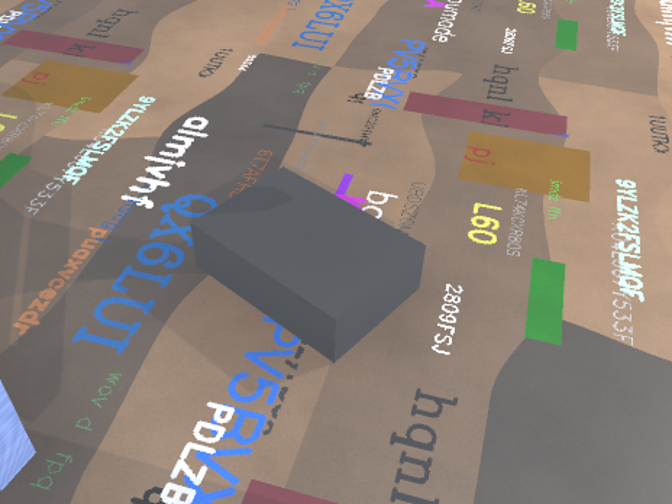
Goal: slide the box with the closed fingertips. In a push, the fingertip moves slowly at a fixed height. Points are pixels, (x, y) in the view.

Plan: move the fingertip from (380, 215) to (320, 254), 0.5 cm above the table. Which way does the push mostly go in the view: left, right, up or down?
left

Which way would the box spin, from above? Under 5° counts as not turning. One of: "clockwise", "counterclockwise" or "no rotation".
no rotation
